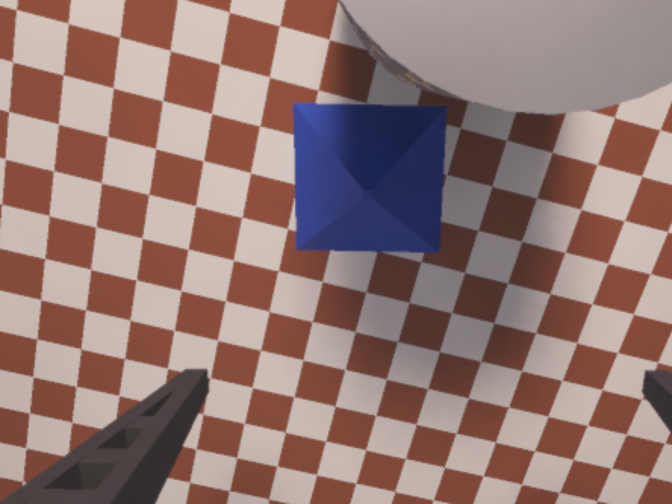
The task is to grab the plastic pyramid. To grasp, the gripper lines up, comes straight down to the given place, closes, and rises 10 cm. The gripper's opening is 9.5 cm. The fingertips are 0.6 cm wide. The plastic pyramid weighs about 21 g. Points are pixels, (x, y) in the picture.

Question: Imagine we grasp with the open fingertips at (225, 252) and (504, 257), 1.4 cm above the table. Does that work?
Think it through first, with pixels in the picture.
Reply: Way in: clear.
Between the pads: nothing. They close 0.8 cm short of it.
Answer: No.
